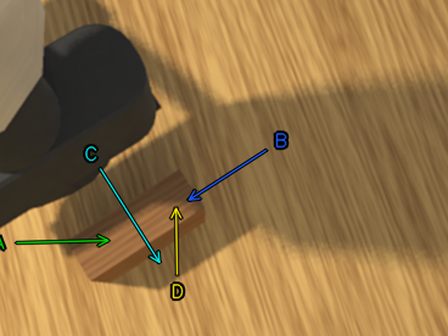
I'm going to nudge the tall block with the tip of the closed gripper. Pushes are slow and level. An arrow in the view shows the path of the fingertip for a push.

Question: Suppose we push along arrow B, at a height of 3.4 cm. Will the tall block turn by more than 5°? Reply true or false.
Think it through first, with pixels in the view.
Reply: The push goes from (266, 150) to (189, 199).
In the view, it goes mostly left.
The center of mass is at (142, 230).
The push's line passes through the center of mass.
Pushing left, through the center of mass, slides it with almost no turn.
Answer: false
